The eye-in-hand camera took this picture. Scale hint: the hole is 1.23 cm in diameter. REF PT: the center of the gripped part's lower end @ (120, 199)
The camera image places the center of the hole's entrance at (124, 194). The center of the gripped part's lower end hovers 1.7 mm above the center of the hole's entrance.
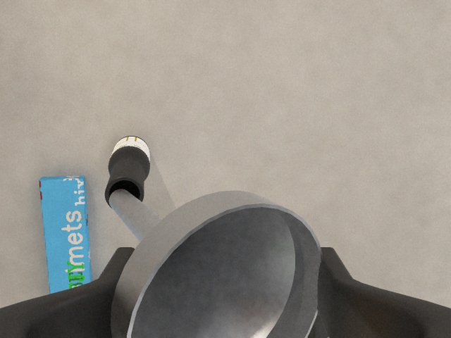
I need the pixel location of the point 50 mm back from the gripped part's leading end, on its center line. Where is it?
(171, 249)
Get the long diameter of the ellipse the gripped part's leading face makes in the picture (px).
23 px
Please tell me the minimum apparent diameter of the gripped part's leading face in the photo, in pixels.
20 px
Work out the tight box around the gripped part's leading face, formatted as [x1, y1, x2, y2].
[109, 189, 130, 210]
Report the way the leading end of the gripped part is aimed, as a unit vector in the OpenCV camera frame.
[-0.53, -0.23, 0.82]
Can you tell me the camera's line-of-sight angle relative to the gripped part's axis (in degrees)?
25°
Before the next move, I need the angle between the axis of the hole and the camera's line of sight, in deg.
17°
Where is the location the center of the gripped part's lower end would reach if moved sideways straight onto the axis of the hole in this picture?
(124, 196)
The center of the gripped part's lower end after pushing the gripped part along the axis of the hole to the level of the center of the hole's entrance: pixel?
(120, 198)
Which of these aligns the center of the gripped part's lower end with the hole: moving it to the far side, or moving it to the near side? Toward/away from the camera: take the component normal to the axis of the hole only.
near side
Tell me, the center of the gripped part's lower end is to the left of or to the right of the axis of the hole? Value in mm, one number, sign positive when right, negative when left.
-1
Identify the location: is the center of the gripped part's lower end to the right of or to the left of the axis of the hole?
left
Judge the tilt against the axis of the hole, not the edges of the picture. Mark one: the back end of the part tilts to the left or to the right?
right
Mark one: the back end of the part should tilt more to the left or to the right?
left
